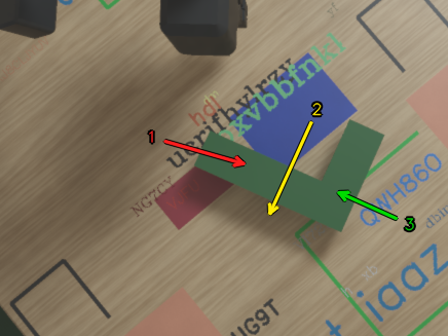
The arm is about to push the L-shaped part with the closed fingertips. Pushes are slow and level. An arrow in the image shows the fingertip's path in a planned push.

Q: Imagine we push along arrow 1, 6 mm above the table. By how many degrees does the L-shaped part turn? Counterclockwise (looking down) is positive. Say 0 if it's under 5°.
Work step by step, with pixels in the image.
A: The push goes from [165, 141] to [243, 163].
In the image, it goes mostly right.
The center of mass is at [298, 175].
The push's line passes through the center of mass.
Pushing right, through the center of mass, slides it with almost no turn.
Answer: 0
